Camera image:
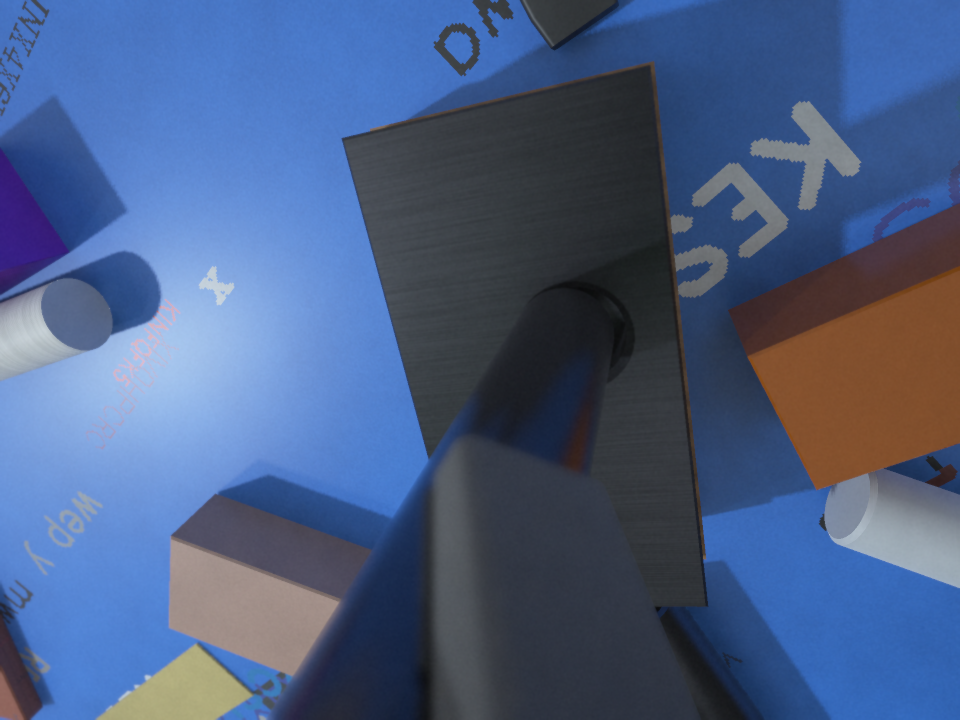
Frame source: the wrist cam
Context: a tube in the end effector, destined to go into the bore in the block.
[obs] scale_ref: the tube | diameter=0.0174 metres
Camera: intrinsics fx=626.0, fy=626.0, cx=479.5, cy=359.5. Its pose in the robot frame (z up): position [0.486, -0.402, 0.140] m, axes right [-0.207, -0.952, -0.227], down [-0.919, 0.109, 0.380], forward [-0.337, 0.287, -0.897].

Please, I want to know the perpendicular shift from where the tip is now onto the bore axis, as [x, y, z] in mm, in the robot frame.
[-1.3, -1.4, 0.0]
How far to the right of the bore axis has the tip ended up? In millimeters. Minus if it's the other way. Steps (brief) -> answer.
Tip at (564, 334), bore at (574, 338)
Gap along the axis ≈ 1.4 mm
Pushed straight in, it lands at (565, 332)
Its miss has a component of 10.3 px to the left
Scale that way ≈ 5.55 px/mm
Offset = 10.3 / 5.55 = 1.9 mm
Final answer: -1.9
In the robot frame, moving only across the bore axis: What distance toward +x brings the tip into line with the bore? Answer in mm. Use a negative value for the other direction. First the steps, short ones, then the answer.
Move to the right ≈ 1.8 mm, along [-0.40, -0.92, 0.00]
Move further from the camera ≈ 0.6 mm, along [-0.92, 0.40, 0.00]
x: 1.8 × -0.4 + 0.6 × -0.92 = -1.3 mm
Final answer: -1.3
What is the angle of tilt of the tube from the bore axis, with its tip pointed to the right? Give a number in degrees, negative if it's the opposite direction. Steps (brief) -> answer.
Tip at (564, 334)
30 mm back along its center line: (535, 409)
If it were straight, that would be at (541, 410)
The difference has a component of 5.8 px to the left
At about 7.35 px/mm, that's 5.8 / 7.35 = 0.8 mm
Its back end leans asin(0.8 / 30) = 2° that way, so its tip points to the right
Final answer: 2
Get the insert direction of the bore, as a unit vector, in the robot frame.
[0.00, 0.00, -1.00]
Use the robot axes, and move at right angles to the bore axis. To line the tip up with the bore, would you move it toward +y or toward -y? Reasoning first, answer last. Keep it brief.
Move to the right ≈ 1.8 mm, along [-0.40, -0.92, 0.00]
Move further from the camera ≈ 0.6 mm, along [-0.92, 0.40, 0.00]
y: 1.8 × -0.92 + 0.6 × 0.4 = -1.4 mm
Final answer: -y
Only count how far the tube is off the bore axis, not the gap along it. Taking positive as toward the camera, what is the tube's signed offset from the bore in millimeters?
+0.6 mm
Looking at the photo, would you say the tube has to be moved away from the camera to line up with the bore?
Yes
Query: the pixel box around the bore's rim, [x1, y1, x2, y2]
[524, 289, 626, 384]
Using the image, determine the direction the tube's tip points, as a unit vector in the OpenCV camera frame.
[0.25, -0.38, 0.89]
